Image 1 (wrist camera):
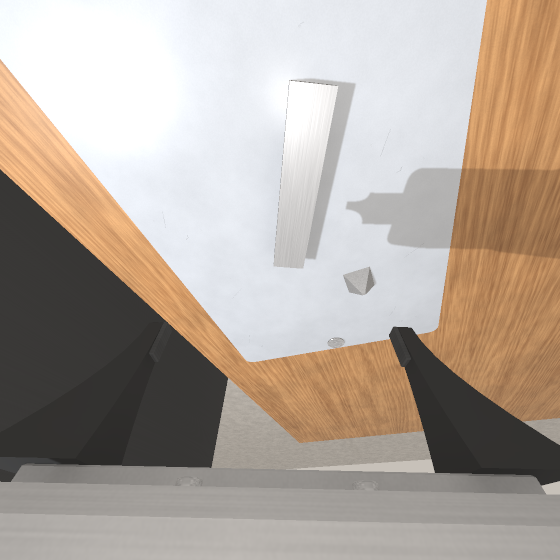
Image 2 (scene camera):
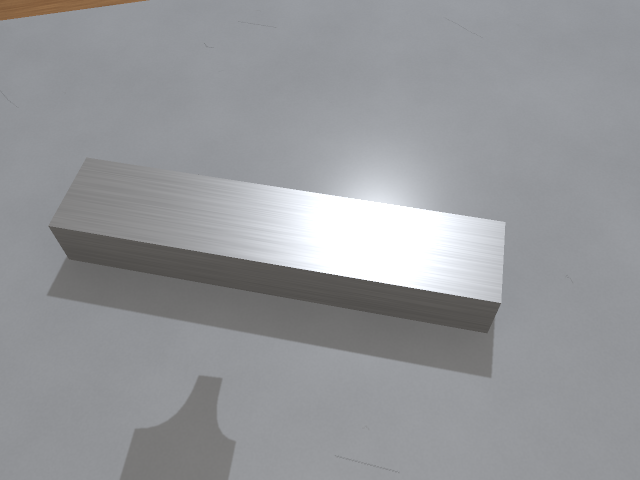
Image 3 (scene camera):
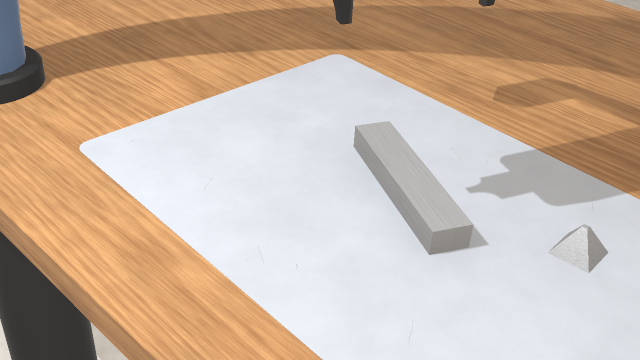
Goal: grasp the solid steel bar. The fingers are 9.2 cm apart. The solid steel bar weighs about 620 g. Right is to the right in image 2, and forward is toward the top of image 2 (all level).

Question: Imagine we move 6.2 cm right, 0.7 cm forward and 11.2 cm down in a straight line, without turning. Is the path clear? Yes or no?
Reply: Yes
